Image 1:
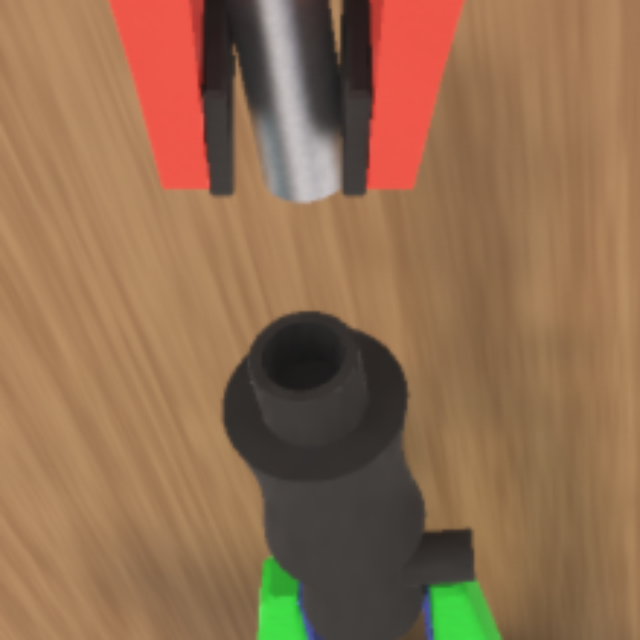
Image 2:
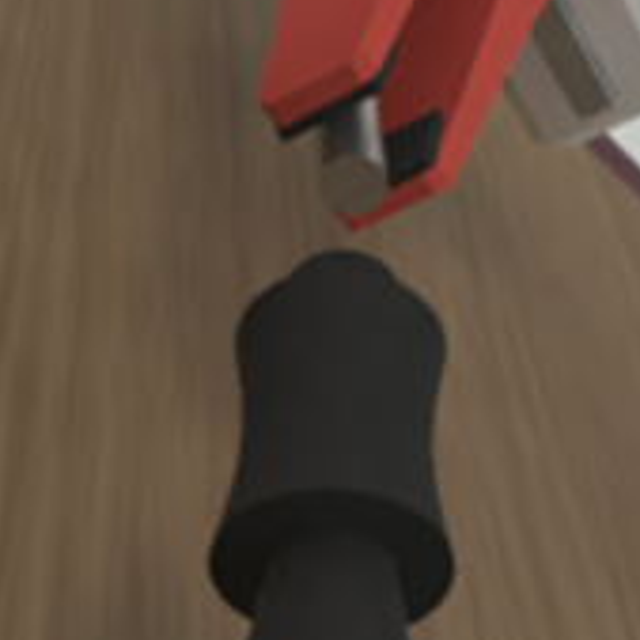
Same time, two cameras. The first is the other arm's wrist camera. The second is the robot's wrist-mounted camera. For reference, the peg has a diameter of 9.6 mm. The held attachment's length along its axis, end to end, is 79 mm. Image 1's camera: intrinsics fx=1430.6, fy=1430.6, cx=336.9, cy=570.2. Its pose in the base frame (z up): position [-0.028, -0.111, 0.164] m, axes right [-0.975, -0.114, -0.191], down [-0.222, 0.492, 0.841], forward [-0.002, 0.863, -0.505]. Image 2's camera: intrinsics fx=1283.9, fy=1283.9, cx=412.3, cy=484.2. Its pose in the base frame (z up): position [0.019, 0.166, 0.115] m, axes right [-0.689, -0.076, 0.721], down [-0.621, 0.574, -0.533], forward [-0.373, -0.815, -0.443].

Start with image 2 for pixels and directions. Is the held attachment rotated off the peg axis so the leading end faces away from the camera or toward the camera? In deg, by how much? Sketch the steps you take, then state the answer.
If it were straight, the held attachment would be seen about 36° from end-on
It's seen about 40° from end-on
Its rear end leans 40 - 36 = 4° away from the camera, so its leading end points toward the camera
=> toward, 4°
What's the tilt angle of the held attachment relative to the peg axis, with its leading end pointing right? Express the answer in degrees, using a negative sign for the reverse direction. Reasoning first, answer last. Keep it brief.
Leading end at [343, 294]
30 mm back along its center line: [335, 481]
If it were straight, that would be at [355, 467]
The difference has a component of 20.7 px left
At about 9.67 px/mm, that's 20.7 / 9.67 = 2.1 mm
Its rear end leans asin(2.1 / 30) = 4° that way, so its leading end points right
=> +4
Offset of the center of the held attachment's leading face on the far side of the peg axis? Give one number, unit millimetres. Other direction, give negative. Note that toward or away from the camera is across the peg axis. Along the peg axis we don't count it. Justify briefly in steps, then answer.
Image 2: leading end at [343, 294], peg at [353, 185]
Image 1: leading end at [303, 355], peg at [306, 169]
Let g be the gap along the axis, d the offset away from image 2's camera, and s the offset to the right in image 2
s ≈ -2.3 mm
In image 2 it looks 12.5 mm out along the axis: 0.52 g + 0.85 d + 0.01 s = 12.5
In image 1 it looks 21.6 mm out along the axis: 0.75 g - 0.27 d + 0.61 s = 21.6
Solving: g = 29.5 mm, d = -3.3 mm
=> -3.3
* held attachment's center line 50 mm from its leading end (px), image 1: [350, 543]
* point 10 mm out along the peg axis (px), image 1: [317, 238]
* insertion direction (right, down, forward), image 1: [-0.11, -0.53, -0.84]
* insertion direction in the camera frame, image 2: [-0.08, -0.70, 0.71]
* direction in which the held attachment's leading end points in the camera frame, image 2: [-0.01, -0.75, 0.66]
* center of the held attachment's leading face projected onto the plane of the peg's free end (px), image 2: [334, 164]
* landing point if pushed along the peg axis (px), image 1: [266, 171]
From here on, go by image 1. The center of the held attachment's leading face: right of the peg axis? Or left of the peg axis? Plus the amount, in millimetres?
left, 4.2 mm
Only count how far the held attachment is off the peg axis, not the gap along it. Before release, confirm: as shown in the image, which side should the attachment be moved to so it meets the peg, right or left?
Right
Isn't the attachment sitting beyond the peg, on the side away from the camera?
Yes
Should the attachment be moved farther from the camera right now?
No
